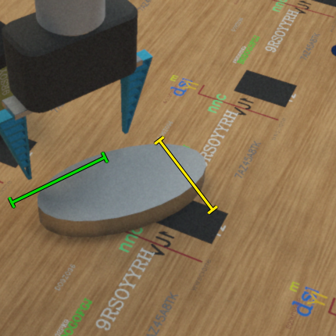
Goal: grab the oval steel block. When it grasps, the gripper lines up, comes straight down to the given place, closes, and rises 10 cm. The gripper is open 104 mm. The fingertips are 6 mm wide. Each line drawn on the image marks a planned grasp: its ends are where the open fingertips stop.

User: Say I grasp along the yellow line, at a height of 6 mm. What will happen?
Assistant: It slips out of the fingers as they lift.
